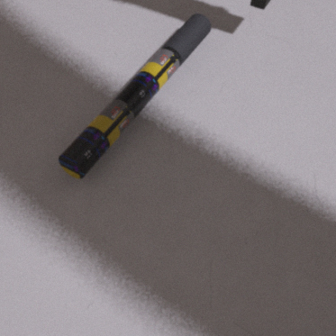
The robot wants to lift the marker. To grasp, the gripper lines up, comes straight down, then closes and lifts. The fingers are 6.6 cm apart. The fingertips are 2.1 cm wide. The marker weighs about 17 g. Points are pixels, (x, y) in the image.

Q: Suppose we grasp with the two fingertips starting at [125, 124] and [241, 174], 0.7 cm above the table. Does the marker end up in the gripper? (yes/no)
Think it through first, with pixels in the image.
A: Way in: a finger hits the marker at [103, 119].
Answer: no
